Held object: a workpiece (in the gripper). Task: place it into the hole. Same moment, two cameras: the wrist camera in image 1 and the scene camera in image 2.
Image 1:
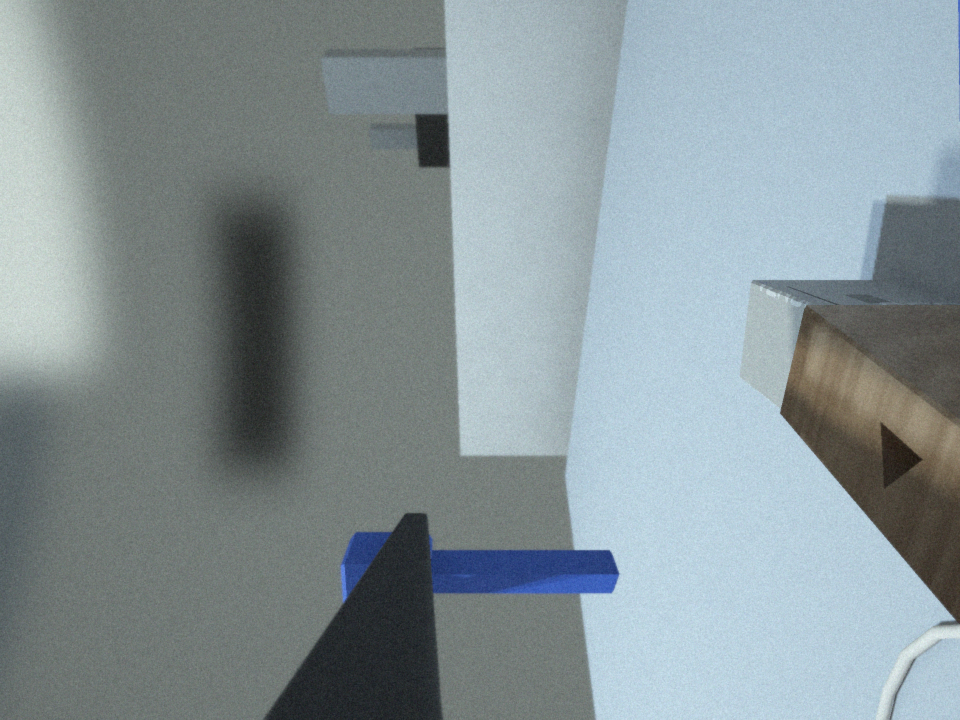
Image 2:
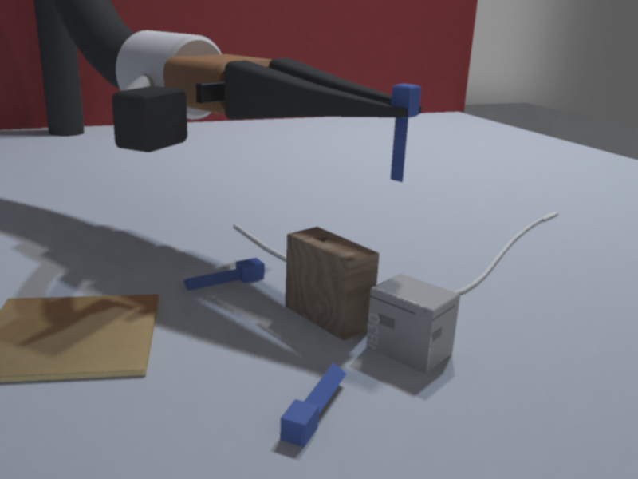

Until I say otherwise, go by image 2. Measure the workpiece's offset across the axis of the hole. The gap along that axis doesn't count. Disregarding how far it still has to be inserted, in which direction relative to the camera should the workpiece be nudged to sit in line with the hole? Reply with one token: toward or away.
toward

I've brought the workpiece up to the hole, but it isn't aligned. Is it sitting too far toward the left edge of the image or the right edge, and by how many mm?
The right edge, 41.5 mm

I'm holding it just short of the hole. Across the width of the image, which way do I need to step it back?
To the left.
